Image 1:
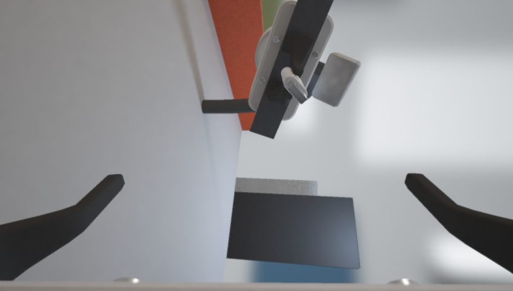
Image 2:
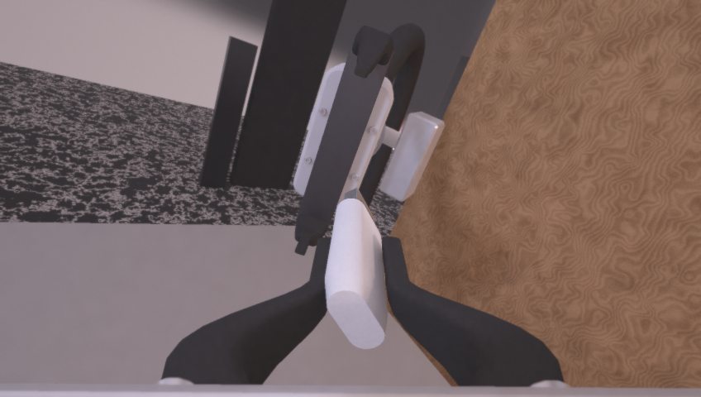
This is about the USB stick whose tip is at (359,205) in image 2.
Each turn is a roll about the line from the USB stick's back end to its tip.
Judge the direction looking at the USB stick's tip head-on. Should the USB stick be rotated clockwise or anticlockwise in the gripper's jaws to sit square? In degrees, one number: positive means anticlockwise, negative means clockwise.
27
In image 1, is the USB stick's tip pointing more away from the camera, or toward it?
Toward
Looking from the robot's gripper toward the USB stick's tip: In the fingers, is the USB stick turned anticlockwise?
Yes
